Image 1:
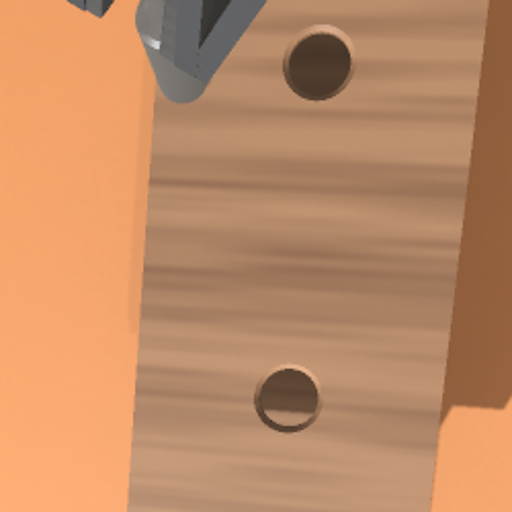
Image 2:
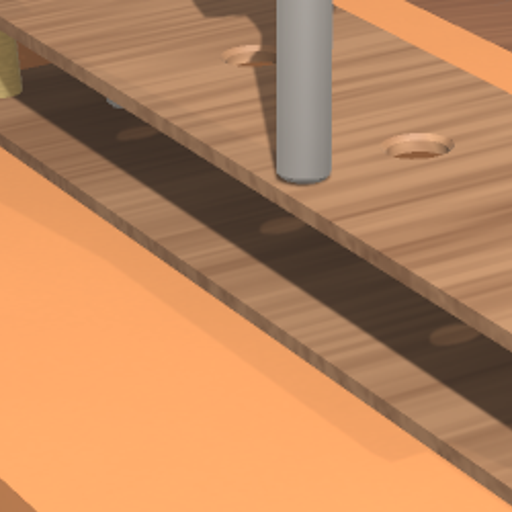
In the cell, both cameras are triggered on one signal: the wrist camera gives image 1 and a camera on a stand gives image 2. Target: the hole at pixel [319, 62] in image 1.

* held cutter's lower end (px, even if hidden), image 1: (183, 78)
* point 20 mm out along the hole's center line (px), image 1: (305, 19)
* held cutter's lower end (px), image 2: (303, 177)
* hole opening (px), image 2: (417, 146)
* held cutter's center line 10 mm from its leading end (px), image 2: (304, 65)
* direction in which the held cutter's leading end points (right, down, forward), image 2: [-0.06, 0.90, 0.43]
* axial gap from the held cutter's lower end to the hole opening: 0.4 mm
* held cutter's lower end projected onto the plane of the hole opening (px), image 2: (304, 180)
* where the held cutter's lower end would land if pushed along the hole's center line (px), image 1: (184, 79)

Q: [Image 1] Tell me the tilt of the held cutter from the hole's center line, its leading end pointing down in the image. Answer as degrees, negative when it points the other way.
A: 1.6

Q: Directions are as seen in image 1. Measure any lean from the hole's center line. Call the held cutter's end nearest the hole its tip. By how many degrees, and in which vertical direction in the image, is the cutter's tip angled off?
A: 1.6° down

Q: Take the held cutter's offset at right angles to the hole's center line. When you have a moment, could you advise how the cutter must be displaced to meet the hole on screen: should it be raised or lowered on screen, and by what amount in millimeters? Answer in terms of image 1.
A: Raised, 1.0 mm

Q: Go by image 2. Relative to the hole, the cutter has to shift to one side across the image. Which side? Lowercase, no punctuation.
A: right

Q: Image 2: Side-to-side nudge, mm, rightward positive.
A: 10.3 mm
